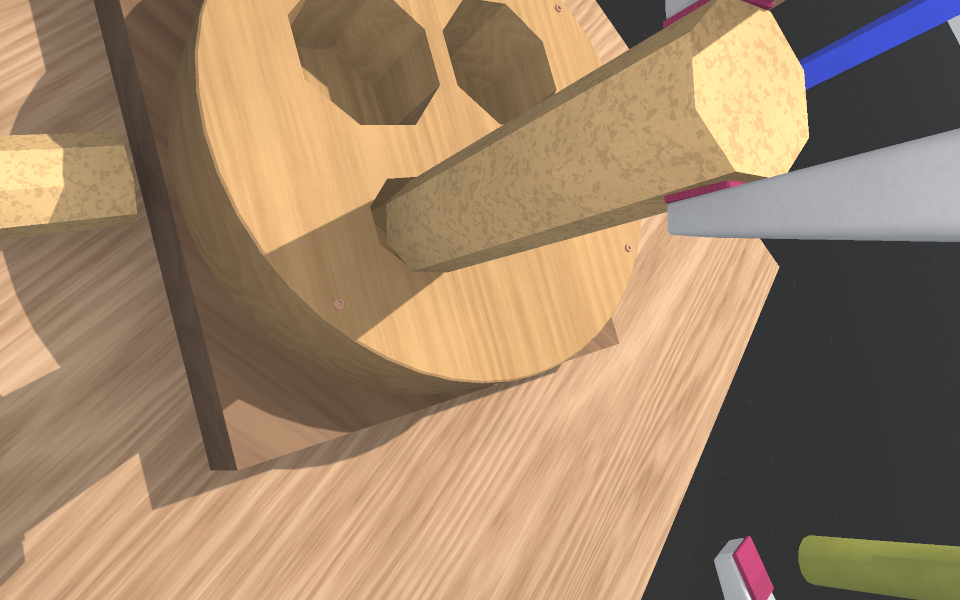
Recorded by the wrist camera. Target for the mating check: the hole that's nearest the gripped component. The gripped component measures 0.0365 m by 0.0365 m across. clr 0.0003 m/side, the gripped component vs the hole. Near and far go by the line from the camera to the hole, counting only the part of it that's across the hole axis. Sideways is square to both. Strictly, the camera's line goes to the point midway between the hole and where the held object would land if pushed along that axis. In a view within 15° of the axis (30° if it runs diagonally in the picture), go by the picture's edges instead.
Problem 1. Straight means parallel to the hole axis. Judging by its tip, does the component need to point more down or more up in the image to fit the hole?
down
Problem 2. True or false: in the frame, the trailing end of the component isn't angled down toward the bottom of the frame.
False
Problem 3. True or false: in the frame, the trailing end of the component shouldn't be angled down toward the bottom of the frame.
True
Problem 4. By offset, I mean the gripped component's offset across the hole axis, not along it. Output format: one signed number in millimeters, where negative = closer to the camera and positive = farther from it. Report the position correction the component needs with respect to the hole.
-1
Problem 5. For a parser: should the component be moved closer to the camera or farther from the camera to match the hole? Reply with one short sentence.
It should be moved closer to the camera.
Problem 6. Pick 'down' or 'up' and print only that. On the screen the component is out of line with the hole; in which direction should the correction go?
up
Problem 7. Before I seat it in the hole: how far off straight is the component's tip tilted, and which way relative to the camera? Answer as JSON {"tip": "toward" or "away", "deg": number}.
{"tip": "away", "deg": 7}
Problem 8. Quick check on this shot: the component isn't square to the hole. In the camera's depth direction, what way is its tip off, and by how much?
Away from the camera, 7°
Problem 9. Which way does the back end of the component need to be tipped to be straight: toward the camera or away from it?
The back end needs to be tipped away from the camera.
